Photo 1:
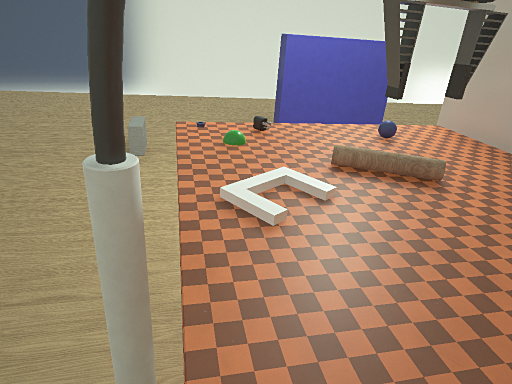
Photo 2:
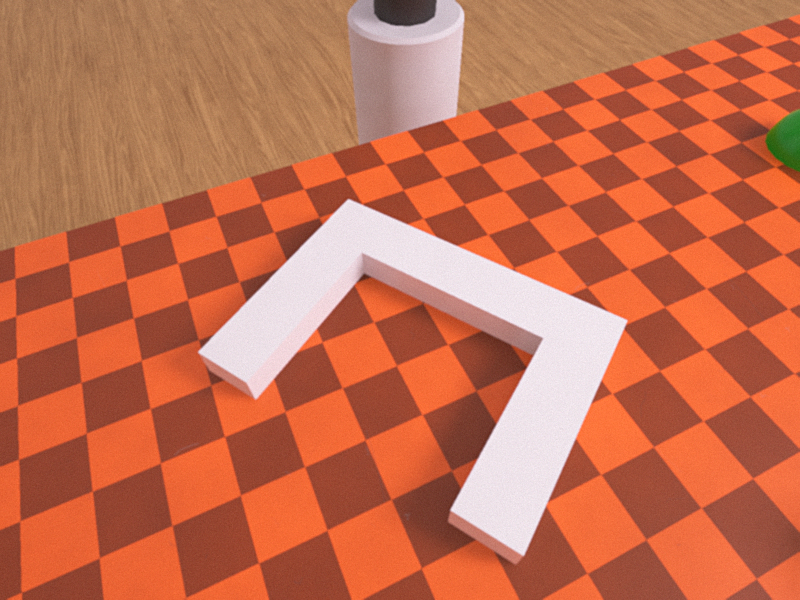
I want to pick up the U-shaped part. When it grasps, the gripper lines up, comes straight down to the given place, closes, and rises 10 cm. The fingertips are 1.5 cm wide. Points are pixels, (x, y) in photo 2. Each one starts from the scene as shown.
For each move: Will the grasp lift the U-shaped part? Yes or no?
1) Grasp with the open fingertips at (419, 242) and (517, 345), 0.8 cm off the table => No
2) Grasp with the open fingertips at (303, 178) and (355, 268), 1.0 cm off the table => No
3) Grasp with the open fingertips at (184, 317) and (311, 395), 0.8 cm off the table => Yes
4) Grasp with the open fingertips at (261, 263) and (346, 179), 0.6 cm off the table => No
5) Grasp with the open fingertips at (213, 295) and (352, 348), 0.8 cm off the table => Yes
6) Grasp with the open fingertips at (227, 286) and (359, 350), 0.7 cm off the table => Yes
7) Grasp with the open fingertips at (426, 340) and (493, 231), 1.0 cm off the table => Yes
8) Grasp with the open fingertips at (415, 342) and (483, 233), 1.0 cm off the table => Yes
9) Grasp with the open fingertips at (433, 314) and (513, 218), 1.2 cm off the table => Yes
